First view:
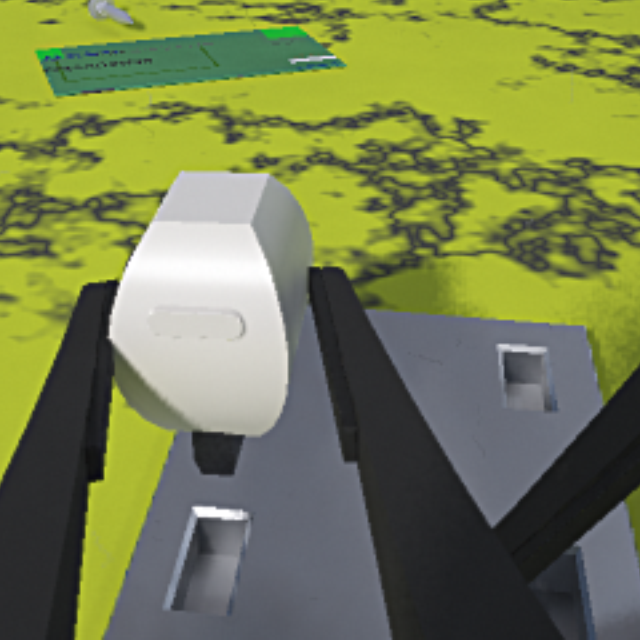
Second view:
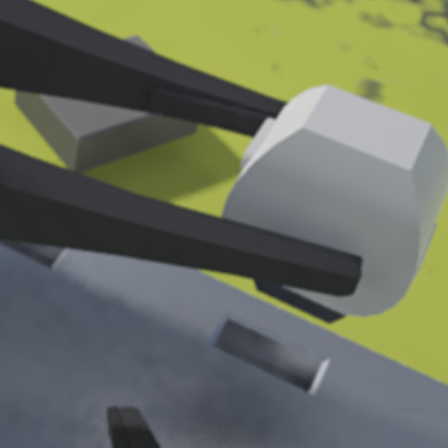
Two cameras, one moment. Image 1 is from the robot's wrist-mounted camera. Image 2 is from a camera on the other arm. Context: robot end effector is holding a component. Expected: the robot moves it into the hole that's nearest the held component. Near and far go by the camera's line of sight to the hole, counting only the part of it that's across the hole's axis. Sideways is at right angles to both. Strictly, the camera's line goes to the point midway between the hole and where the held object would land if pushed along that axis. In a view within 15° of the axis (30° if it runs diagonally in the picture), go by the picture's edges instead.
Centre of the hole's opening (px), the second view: [268, 351]
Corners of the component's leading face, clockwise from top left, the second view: [265, 275], [337, 308], [329, 324], [256, 290]

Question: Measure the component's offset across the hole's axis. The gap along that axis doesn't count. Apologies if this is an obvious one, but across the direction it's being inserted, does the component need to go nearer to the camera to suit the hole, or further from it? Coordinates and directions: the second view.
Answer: further
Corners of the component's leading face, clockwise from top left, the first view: [220, 416], [249, 418], [233, 476], [202, 474]
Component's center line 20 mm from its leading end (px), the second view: [330, 215]

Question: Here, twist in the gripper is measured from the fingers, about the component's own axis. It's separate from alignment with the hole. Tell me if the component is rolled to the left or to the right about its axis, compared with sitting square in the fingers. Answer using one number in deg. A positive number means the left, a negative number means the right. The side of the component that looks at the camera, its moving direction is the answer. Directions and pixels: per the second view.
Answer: 13

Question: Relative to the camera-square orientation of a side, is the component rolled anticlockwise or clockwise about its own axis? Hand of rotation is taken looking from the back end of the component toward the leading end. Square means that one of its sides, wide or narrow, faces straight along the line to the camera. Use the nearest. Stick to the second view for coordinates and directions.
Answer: Clockwise
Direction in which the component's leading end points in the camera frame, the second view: [-0.10, 0.75, 0.66]
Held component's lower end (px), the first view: [226, 445]
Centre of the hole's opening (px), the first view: [210, 558]
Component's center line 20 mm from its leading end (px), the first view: [220, 319]
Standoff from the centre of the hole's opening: 18.3 mm
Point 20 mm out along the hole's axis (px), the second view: [296, 281]
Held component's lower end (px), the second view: [296, 299]
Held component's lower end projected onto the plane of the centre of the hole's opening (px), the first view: [227, 553]

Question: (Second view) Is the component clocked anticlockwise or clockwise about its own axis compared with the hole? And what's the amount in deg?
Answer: 0°
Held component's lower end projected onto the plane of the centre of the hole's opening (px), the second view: [270, 362]

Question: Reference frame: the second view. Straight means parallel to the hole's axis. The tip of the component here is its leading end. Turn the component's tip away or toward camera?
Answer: away

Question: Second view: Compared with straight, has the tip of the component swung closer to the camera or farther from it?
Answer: closer
